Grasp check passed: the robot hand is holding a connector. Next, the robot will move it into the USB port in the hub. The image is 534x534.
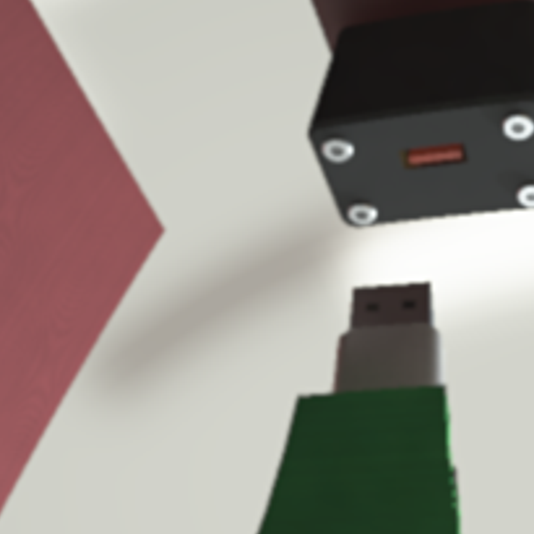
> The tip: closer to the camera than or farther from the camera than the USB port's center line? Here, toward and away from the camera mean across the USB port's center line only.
closer
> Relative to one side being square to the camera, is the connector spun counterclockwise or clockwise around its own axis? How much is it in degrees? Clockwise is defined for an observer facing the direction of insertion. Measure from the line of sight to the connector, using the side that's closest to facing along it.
10 degrees counterclockwise
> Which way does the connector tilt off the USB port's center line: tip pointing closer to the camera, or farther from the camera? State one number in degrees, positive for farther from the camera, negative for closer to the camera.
+9
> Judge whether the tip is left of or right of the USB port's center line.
left
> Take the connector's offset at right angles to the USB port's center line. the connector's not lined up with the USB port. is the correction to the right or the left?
to the right
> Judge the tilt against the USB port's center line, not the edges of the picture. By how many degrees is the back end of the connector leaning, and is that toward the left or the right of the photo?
4°, toward the right.
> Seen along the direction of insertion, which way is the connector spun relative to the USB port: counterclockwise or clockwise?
It's spun clockwise.
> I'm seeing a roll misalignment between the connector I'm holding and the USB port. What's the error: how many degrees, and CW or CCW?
7° CW
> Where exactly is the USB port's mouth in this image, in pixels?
(433, 156)
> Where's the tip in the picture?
(393, 293)
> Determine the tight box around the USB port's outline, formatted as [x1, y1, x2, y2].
[397, 142, 469, 170]
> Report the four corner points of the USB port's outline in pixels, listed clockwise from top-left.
(397, 150), (463, 142), (469, 162), (404, 170)
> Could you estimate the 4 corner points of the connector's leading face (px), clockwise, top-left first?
(352, 285), (431, 279), (434, 302), (356, 308)
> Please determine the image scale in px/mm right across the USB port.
5.5
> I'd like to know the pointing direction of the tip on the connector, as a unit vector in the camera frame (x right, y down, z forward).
[0.04, -0.76, 0.65]
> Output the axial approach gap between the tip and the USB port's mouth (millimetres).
38.3
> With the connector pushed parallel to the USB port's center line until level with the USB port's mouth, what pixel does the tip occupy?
(418, 141)
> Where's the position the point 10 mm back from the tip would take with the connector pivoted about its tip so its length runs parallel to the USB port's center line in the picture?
(385, 344)
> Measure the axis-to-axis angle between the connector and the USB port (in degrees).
10
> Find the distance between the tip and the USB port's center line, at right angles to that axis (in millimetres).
4.2
